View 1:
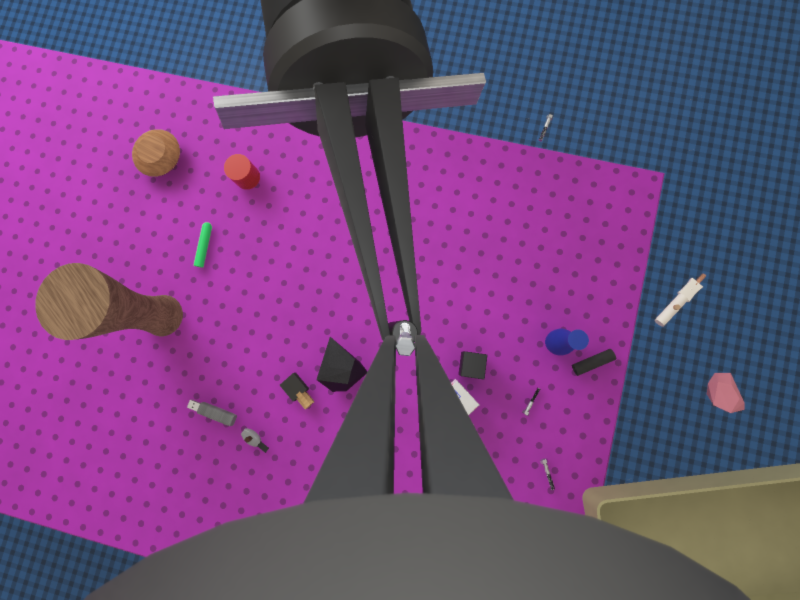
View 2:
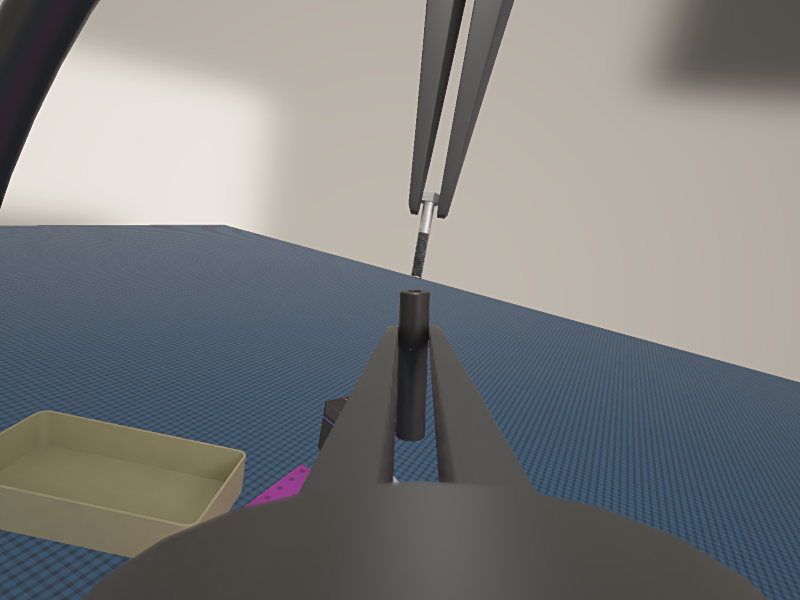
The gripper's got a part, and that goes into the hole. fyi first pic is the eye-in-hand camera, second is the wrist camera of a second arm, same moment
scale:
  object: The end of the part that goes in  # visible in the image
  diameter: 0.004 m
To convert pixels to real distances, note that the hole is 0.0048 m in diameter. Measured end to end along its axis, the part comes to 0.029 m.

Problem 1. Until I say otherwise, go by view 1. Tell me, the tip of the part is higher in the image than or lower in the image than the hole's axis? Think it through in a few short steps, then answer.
Tip at (404, 327), hole at (405, 333)
Gap along the axis ≈ 4.8 mm
Pushed straight in, it lands at (403, 327)
Its miss has a component of 5.6 px toward the top of the picture
Scale that way ≈ 2.48 px/mm
Offset = 5.6 / 2.48 = 2.3 mm
Answer: Higher

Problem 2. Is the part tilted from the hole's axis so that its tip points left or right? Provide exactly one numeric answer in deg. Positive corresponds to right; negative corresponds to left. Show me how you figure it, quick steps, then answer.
Tip at (404, 327)
20 mm back along its center line: (405, 340)
If it were straight, that would be at (411, 327)
The difference has a component of 6.1 px left
At about 2.81 px/mm, that's 6.1 / 2.81 = 2.2 mm
Its tail end leans asin(2.2 / 20) = 6° that way, so its tip points right
Answer: 6

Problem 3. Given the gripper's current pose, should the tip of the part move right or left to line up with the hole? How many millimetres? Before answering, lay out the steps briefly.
Tip at (404, 327), hole at (405, 333)
Gap along the axis ≈ 4.8 mm
Pushed straight in, it lands at (403, 327)
Its miss has a component of 1.4 px left
Scale that way ≈ 2.46 px/mm
Offset = 1.4 / 2.46 = 0.6 mm
Answer: Right, 0.6 mm

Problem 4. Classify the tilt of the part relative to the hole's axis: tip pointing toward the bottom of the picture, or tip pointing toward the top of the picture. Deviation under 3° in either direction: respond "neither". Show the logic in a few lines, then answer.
Tip at (404, 327)
20 mm back along its center line: (405, 340)
If it were straight, that would be at (411, 327)
The difference has a component of 12.8 px toward the bottom of the picture
At about 2.84 px/mm, that's 12.8 / 2.84 = 4.5 mm
Its tail end leans asin(4.5 / 20) = 13° that way, so its tip points toward the top of the picture
Answer: Up
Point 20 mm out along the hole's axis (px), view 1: (411, 333)
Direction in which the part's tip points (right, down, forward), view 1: [0.01, -0.17, 0.99]
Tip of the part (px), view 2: (416, 277)
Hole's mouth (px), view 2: (414, 291)
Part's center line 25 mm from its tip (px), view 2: (428, 205)
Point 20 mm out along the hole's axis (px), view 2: (416, 231)
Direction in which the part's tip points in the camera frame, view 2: [-0.18, 0.98, -0.05]
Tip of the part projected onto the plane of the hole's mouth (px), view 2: (415, 292)
